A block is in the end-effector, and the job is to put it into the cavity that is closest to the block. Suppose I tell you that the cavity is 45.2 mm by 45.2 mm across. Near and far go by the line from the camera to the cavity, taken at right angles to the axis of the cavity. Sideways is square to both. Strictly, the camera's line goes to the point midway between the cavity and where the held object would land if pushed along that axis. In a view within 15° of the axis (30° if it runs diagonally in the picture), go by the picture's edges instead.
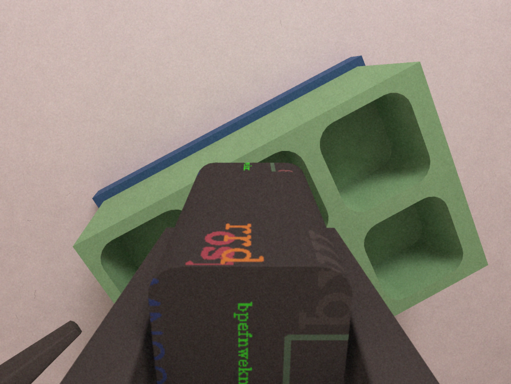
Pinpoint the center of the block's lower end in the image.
(250, 213)
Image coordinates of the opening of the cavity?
(271, 210)
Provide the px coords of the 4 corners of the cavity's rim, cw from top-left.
(202, 191), (295, 142), (335, 228), (249, 274)
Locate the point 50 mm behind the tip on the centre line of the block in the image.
(250, 291)
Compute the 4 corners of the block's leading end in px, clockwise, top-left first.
(195, 162), (306, 162), (301, 260), (199, 260)
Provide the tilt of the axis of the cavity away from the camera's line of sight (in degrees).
21 degrees
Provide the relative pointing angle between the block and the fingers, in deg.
16 degrees
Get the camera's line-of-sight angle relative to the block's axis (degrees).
23 degrees
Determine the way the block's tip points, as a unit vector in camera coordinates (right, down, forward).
[-0.01, -0.33, 0.94]
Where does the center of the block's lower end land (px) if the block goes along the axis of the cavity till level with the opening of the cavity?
(240, 191)
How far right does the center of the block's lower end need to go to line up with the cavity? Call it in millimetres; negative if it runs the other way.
7.8
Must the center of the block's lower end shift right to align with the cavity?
yes
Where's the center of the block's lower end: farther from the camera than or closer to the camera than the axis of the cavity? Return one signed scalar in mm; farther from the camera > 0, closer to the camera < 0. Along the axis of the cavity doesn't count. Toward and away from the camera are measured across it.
-14.9
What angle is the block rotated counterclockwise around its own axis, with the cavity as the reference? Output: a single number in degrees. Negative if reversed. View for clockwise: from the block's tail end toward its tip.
-27
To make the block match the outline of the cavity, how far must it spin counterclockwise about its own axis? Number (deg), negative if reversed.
27
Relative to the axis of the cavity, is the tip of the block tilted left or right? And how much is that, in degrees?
right, 10 degrees
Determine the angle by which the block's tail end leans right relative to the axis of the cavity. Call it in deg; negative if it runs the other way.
-10
